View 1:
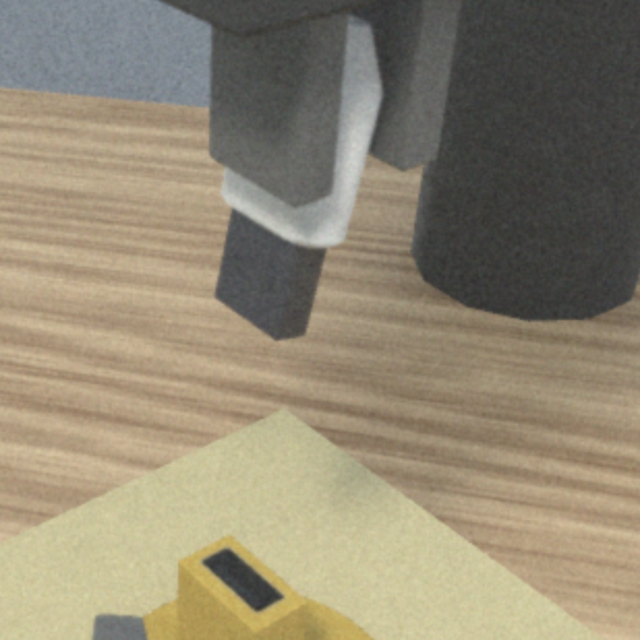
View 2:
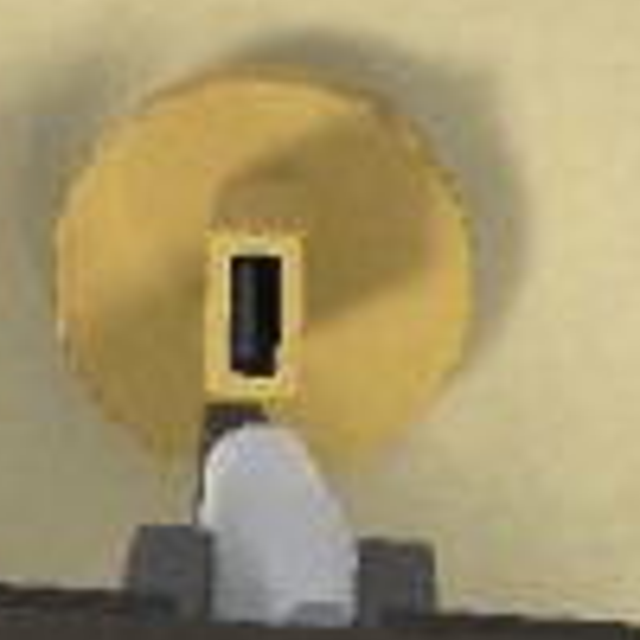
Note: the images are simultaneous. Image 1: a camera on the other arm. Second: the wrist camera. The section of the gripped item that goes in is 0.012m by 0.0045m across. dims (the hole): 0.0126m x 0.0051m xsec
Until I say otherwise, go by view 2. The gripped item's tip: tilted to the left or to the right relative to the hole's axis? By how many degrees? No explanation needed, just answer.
Left, 12 deg

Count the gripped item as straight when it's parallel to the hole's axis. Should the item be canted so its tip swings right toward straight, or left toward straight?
Right

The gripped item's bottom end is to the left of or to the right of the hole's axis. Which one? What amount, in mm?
0.0 mm

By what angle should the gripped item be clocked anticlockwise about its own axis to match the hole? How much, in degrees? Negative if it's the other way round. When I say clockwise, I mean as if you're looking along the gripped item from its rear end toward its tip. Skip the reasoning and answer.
3

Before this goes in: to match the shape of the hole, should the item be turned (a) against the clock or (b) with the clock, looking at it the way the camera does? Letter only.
a
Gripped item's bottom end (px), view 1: (258, 317)
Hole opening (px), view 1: (242, 579)
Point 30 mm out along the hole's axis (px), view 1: (252, 407)
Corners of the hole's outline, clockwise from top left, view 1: (200, 561), (227, 546), (285, 597), (257, 613)
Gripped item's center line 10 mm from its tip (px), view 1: (276, 236)
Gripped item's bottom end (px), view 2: (226, 477)
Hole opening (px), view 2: (254, 315)
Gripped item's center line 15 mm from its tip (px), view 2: (258, 555)
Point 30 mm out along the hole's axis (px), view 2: (237, 419)
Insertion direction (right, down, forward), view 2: [-0.08, -0.29, 0.95]
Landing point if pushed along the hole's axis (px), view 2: (254, 315)
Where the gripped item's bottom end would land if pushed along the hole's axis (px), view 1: (242, 579)
